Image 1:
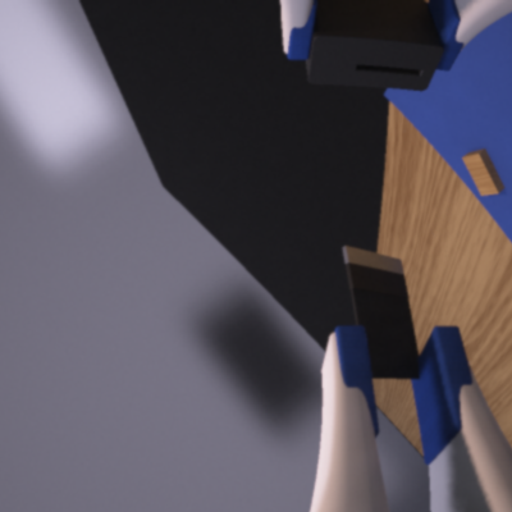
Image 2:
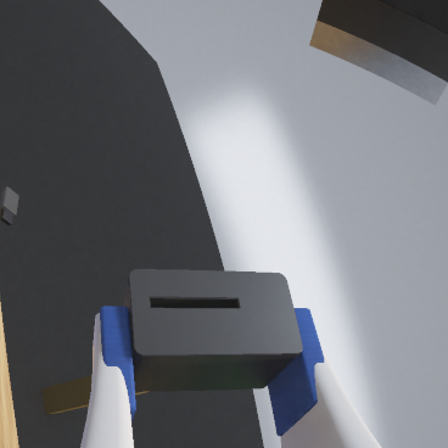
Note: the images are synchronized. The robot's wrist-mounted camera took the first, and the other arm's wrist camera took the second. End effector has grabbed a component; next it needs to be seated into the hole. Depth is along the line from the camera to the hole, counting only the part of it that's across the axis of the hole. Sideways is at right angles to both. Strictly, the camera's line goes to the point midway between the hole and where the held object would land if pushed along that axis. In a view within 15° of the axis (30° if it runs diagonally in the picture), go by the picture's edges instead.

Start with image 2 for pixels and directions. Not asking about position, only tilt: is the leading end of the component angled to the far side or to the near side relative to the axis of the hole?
far side
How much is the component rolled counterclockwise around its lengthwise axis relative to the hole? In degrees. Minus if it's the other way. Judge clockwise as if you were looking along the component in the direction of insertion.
-30
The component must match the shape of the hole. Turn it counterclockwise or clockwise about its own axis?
counterclockwise
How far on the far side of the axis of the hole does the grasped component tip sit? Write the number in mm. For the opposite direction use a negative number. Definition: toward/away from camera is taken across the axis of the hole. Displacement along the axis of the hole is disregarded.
7.2
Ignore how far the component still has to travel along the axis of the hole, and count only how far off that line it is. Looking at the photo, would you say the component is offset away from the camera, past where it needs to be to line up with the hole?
Yes
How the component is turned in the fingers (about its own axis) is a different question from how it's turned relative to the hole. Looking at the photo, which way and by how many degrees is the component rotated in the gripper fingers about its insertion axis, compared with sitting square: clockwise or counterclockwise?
clockwise, 30°
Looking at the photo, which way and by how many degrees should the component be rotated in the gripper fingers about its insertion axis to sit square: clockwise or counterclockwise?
counterclockwise, 30°
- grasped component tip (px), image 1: (373, 253)
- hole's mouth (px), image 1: (389, 70)
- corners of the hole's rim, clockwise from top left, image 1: (357, 65), (421, 70), (420, 75), (356, 70)
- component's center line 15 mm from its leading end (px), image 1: (384, 314)
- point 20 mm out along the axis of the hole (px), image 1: (401, 124)
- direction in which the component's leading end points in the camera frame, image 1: [-0.08, -0.96, 0.27]
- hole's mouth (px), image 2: (195, 302)
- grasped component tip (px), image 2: (374, 71)
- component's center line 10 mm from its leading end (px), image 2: (400, 8)
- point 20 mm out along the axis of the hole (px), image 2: (221, 244)
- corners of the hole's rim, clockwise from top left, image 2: (149, 297), (237, 298), (239, 307), (150, 306)
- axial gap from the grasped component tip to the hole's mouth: 57.8 mm
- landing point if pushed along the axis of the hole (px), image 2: (248, 300)
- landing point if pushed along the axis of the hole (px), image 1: (347, 68)
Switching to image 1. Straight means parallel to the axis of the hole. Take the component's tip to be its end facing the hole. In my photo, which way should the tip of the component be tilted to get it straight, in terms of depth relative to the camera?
Toward the camera
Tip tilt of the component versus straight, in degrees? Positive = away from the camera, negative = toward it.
+2°
